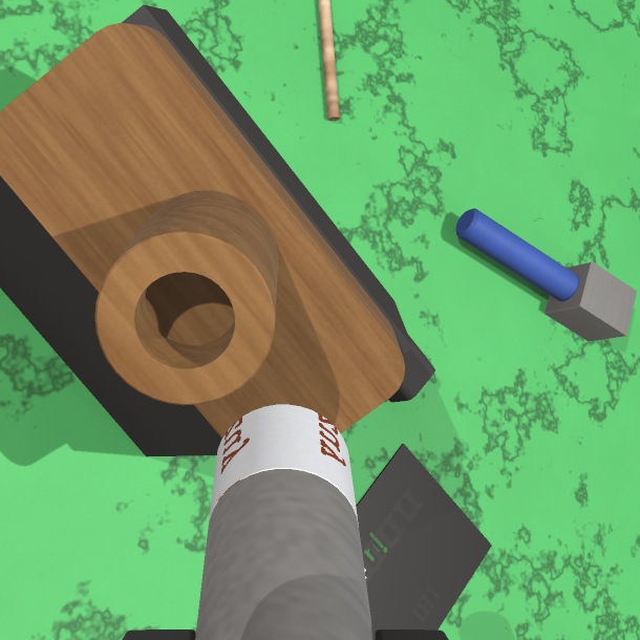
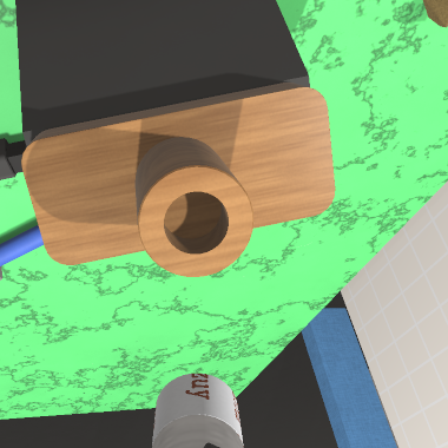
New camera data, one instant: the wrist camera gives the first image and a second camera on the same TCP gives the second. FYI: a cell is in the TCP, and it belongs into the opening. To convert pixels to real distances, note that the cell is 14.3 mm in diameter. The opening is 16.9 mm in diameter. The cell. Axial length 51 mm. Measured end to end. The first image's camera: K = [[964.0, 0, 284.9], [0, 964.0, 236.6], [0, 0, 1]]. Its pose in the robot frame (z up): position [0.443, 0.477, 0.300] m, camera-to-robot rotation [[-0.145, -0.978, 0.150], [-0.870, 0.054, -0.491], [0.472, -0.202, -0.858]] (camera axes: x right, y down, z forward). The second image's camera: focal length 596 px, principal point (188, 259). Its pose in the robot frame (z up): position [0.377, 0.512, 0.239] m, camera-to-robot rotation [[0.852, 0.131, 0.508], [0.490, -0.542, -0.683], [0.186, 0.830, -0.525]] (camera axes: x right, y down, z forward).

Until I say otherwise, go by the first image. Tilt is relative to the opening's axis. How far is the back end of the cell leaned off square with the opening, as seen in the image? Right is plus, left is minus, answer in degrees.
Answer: 2°

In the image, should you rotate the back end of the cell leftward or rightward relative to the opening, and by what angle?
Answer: Leftward, 2°

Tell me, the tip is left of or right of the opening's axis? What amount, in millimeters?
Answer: 16 mm right

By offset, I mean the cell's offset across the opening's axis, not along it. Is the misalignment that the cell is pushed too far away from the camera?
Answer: No

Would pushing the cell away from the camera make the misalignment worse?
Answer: No

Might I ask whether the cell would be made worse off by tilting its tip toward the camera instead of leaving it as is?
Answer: Yes

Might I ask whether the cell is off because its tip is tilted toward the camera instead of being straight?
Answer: Yes
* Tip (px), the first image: (282, 462)
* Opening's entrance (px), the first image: (184, 320)
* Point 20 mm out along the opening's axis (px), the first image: (170, 359)
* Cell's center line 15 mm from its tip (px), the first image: (283, 547)
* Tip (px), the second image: (196, 408)
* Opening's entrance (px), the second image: (196, 223)
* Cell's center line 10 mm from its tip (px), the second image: (197, 443)
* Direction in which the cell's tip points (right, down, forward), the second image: [0.00, -0.31, 0.95]
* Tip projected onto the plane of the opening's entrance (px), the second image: (172, 280)
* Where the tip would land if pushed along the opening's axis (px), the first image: (285, 311)

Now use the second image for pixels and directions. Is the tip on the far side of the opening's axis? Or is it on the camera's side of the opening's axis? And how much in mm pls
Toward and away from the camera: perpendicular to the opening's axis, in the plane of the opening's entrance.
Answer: 14 mm to the far side
